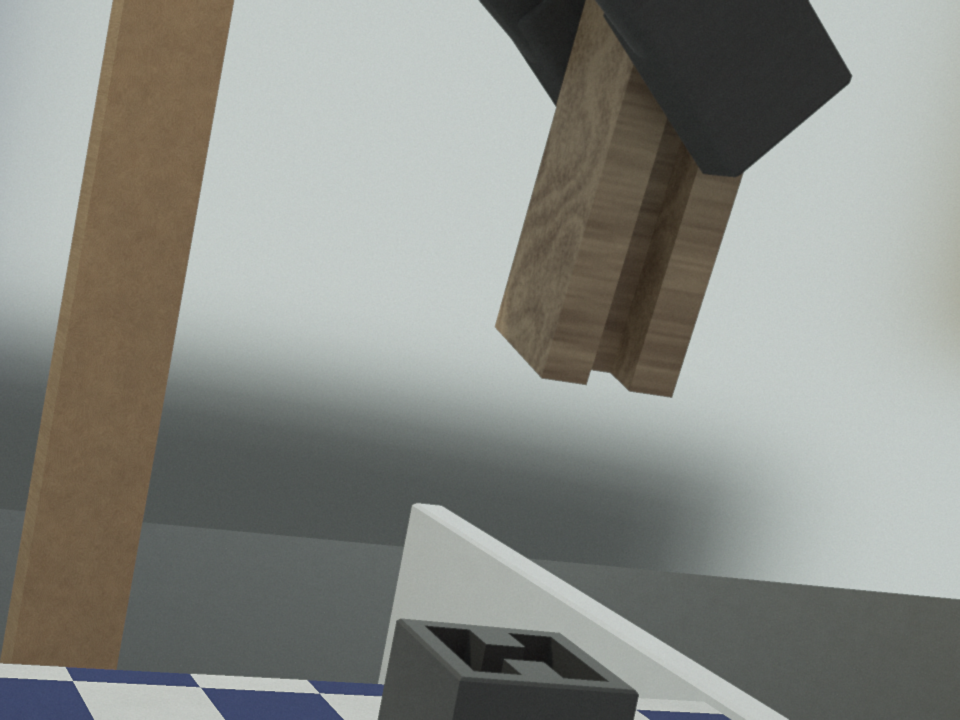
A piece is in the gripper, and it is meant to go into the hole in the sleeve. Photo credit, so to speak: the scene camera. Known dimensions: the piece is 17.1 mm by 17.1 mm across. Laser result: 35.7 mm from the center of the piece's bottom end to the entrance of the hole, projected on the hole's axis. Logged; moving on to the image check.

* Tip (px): (581, 361)
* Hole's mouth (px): (514, 653)
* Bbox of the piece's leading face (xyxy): [499, 329, 665, 395]
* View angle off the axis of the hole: 75 degrees
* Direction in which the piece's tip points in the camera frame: [-0.26, 0.92, 0.29]
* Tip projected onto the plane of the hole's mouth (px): (524, 647)
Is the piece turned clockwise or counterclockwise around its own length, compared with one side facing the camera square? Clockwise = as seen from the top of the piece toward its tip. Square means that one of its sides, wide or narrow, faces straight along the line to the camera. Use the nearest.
Counterclockwise
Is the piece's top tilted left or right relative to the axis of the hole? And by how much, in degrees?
Right, 5 degrees
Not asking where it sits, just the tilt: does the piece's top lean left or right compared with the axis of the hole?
Right
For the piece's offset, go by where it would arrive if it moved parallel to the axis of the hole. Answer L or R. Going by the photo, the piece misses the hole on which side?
R
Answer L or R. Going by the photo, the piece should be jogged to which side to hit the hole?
L
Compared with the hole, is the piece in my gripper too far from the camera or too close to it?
It's too far from the camera.
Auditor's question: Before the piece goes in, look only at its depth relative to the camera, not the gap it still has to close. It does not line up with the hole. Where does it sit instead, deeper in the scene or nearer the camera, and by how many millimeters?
Deeper in the scene, 3.7 mm
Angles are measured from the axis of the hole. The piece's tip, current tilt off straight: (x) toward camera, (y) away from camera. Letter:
y
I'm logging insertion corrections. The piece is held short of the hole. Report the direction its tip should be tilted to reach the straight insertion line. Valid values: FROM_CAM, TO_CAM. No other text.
TO_CAM
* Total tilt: 13 degrees
